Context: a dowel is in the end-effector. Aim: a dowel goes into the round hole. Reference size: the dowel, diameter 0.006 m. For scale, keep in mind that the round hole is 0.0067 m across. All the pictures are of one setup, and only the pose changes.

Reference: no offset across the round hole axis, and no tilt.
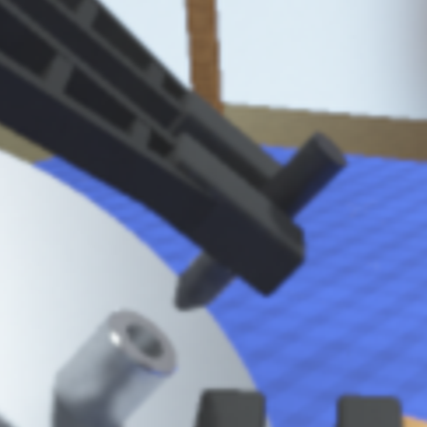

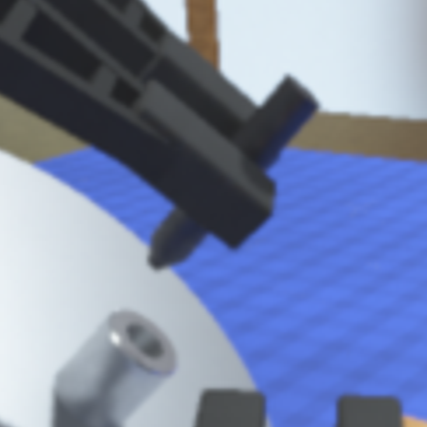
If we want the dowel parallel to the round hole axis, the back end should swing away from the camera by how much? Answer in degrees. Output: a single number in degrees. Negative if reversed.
-6

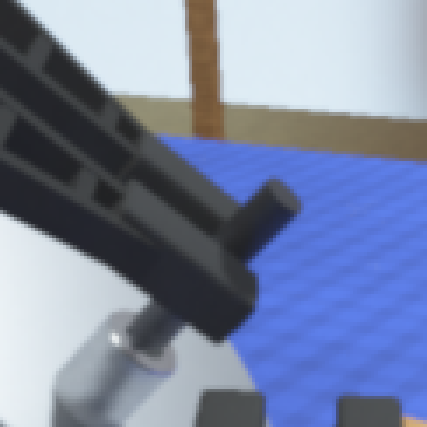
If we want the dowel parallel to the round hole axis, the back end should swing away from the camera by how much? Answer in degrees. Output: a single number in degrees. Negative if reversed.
2

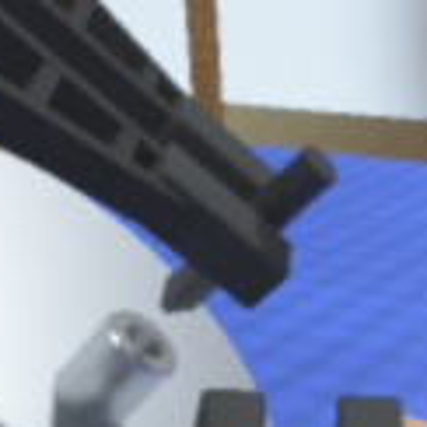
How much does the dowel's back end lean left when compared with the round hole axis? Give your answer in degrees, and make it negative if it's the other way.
-3
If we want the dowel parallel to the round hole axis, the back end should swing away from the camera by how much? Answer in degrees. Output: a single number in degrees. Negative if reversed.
3

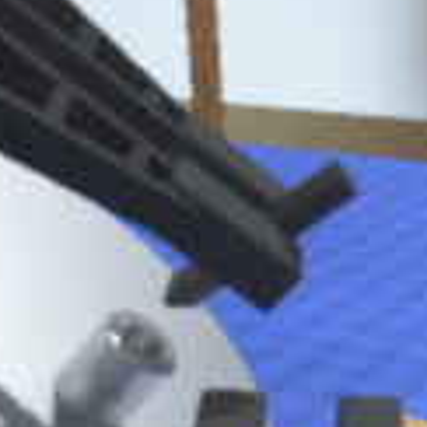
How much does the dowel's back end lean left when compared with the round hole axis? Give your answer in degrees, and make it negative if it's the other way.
-10
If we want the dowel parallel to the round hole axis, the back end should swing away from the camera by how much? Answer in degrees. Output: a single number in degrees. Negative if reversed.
-3

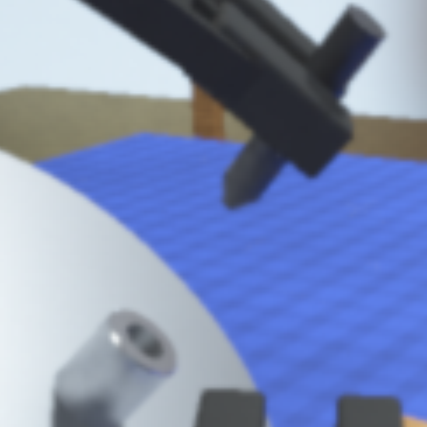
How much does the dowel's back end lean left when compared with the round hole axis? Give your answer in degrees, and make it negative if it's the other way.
5
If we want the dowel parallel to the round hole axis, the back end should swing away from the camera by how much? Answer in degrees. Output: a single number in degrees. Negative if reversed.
7

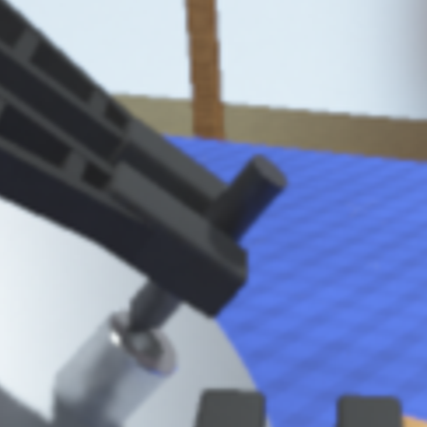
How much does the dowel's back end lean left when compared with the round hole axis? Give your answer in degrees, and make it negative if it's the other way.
2
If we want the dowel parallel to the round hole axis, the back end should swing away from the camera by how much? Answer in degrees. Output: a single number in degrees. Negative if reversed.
1
